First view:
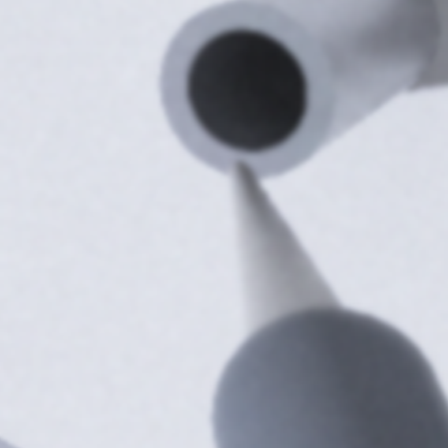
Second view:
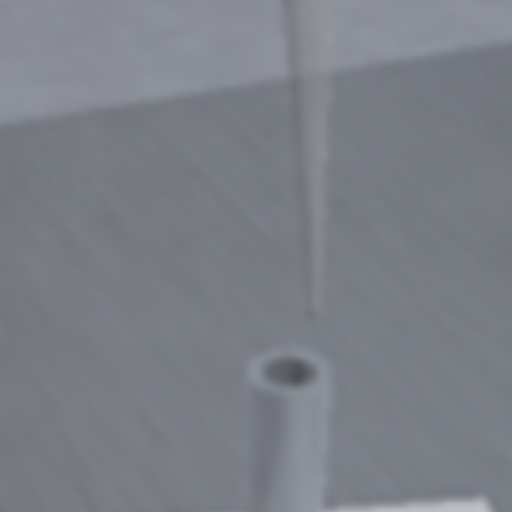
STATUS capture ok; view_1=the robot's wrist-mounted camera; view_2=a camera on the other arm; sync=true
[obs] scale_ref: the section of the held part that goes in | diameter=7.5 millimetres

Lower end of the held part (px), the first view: [240, 172]
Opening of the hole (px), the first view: [247, 91]
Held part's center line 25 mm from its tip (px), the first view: [280, 283]
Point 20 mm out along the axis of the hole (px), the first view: [188, 121]
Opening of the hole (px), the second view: [289, 371]
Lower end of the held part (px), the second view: [313, 314]
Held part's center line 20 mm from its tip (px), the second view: [310, 161]
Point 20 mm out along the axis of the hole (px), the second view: [295, 236]
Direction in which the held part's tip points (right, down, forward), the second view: [0.05, 0.92, 0.39]
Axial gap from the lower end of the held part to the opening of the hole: 7 mm
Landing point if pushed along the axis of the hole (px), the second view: [311, 359]
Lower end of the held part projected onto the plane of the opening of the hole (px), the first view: [259, 159]
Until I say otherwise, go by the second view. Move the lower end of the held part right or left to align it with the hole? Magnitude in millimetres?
3 mm left
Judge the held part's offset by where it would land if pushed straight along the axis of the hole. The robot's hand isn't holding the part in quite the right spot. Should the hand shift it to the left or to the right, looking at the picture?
It should shift it to the left.
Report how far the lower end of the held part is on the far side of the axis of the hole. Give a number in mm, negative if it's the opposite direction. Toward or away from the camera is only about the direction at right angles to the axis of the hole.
3
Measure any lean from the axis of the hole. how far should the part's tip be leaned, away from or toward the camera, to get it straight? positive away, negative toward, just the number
+16°
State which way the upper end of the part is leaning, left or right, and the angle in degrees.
Left, 4 degrees
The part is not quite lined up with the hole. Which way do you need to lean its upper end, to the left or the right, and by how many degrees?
To the right, 4°
